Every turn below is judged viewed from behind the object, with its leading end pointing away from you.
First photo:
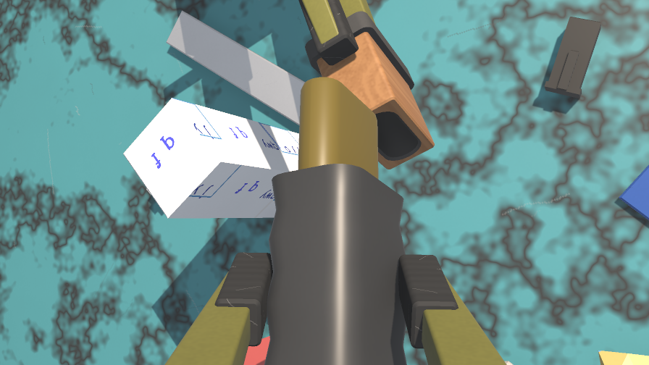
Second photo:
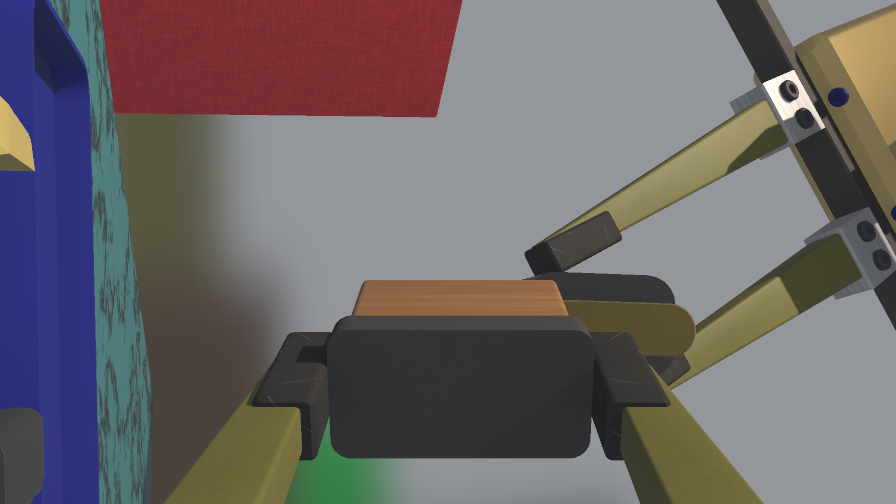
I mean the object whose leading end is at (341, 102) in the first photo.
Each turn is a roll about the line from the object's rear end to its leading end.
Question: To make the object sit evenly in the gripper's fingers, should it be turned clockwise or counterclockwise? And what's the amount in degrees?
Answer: 29 deg clockwise

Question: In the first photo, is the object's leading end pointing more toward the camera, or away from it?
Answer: away

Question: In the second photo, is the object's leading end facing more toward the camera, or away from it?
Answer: toward
